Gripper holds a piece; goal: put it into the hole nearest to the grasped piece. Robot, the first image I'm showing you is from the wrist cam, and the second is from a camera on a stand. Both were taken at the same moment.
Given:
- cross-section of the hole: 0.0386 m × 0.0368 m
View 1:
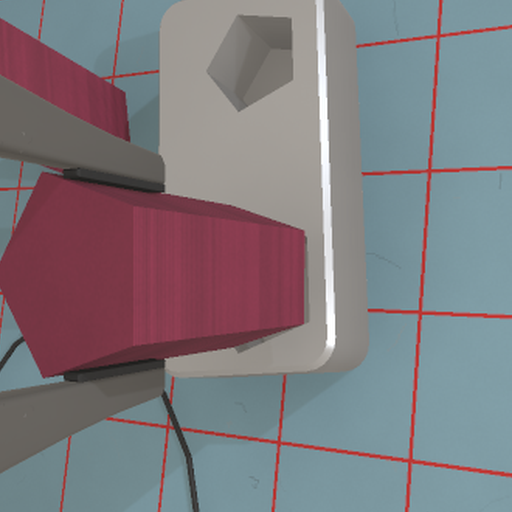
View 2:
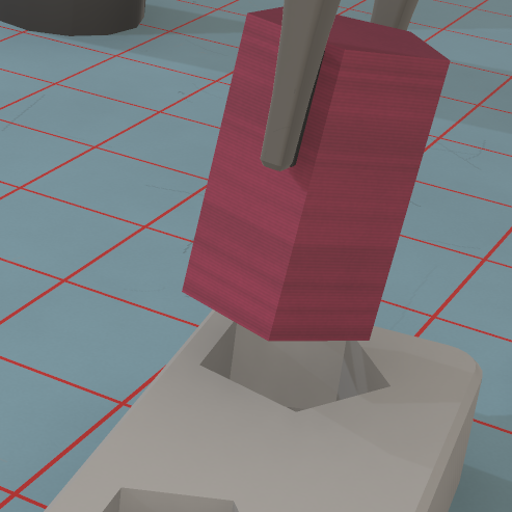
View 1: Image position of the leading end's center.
(251, 276)

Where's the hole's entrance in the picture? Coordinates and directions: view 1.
(256, 284)

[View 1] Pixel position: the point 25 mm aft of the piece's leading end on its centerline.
(187, 276)

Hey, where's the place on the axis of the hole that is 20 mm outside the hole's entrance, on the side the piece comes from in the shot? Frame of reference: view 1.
(215, 273)

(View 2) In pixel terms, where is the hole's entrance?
(294, 360)

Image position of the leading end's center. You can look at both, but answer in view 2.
(277, 305)

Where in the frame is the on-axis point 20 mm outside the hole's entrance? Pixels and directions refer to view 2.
(307, 273)

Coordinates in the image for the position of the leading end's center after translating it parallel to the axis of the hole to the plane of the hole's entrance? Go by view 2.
(270, 353)

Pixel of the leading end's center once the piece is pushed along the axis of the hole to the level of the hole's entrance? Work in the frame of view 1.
(272, 282)

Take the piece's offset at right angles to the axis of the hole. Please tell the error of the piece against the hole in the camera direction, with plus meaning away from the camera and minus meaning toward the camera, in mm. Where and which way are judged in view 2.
+1.2 mm

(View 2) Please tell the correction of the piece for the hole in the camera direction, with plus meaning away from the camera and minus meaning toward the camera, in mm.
-1.2 mm

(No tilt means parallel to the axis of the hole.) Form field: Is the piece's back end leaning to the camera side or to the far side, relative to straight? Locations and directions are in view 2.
The back end leans 7° to the far side.

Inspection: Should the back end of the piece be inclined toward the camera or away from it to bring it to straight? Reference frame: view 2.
The back end should be inclined 7° toward the camera.

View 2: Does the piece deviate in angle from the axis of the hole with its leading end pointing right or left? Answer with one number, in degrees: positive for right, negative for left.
-6

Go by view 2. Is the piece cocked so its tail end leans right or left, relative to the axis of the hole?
Right

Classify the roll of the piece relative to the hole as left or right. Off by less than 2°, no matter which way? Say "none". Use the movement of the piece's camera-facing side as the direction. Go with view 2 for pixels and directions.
Left

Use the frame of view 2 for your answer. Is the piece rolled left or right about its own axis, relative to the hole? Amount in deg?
7° left

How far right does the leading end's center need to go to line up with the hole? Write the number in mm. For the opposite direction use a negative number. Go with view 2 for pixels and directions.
5.0

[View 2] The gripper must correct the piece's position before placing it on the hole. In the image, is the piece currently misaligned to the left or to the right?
To the left

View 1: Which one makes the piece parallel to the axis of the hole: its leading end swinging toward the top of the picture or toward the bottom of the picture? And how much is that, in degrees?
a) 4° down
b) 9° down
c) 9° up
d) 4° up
b

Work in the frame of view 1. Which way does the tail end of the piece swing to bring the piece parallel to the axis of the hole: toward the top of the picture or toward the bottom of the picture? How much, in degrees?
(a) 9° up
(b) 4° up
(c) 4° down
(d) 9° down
a
